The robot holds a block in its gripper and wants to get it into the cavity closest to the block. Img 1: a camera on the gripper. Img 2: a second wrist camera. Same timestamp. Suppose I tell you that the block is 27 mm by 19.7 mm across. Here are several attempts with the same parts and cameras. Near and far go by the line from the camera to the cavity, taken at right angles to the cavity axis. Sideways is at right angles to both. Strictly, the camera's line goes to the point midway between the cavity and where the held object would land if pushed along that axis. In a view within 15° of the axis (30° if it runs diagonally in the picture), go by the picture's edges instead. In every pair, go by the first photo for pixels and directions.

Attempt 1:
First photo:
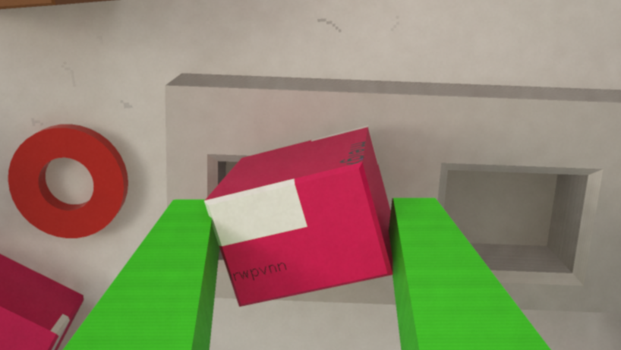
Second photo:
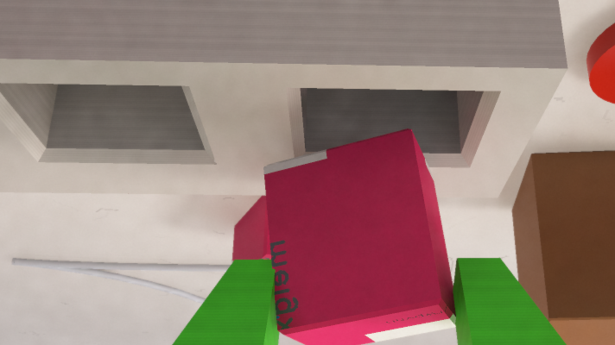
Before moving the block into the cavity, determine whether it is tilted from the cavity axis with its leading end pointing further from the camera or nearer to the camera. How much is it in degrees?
0 degrees
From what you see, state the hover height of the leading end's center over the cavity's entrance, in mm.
3

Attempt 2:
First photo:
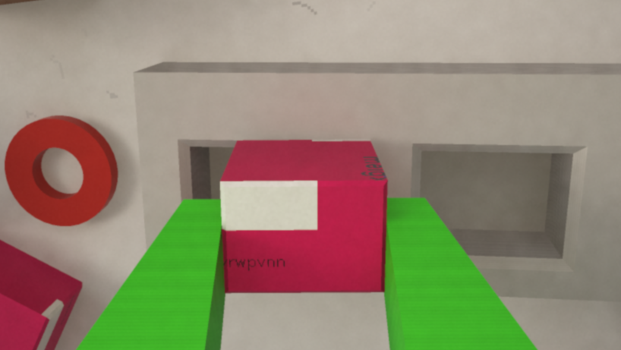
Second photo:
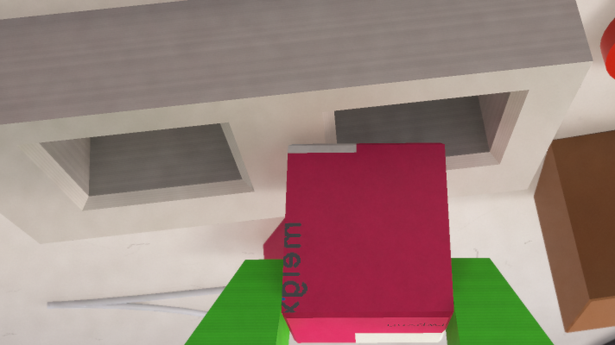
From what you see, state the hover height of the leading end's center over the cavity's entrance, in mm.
2
